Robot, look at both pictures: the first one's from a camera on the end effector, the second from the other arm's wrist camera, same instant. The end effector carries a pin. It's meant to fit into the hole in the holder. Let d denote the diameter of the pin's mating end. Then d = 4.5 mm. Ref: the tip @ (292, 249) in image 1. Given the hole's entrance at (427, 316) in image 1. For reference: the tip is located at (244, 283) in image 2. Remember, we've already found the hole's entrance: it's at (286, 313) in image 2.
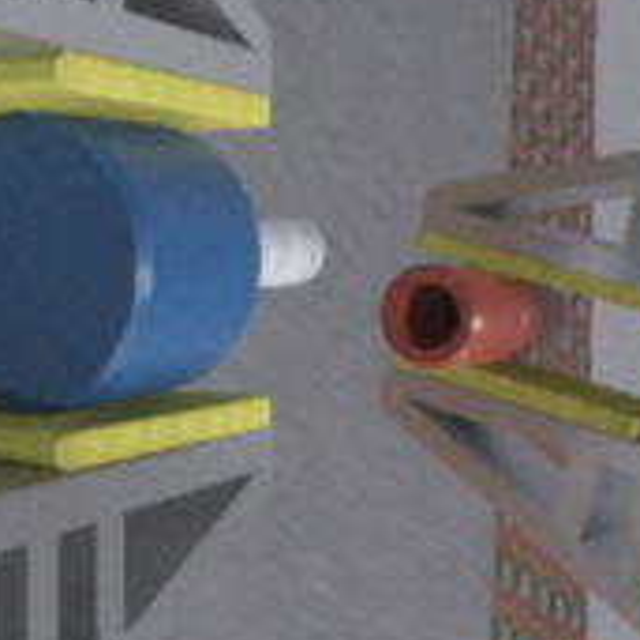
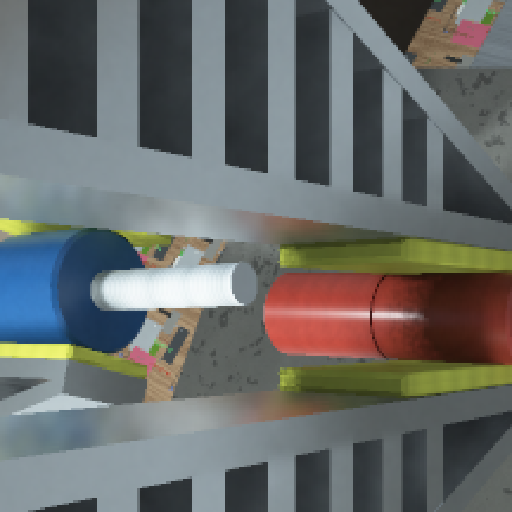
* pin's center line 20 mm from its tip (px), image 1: (143, 257)
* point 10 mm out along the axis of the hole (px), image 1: (376, 318)
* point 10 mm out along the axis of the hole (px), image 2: (203, 311)
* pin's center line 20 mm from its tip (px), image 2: (104, 291)
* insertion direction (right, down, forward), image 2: [0.89, 0.02, -0.45]
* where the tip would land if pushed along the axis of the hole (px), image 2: (327, 284)
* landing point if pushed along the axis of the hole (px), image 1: (351, 253)
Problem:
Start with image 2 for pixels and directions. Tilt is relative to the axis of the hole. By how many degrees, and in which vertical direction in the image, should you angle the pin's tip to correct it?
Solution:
3° down
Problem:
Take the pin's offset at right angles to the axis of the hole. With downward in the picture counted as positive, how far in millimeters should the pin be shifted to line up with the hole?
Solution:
+2.8 mm
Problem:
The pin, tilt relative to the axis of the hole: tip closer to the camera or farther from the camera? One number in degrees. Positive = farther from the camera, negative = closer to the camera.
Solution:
1
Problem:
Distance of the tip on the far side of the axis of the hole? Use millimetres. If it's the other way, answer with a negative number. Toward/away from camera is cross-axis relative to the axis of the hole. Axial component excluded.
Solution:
6.8
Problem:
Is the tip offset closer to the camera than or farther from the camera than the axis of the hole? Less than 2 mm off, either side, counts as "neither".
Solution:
farther
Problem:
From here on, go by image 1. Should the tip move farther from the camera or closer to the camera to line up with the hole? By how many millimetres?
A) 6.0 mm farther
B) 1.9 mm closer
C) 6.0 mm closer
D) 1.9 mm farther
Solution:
C
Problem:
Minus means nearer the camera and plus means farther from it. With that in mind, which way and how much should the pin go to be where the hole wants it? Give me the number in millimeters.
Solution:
-6.0 mm
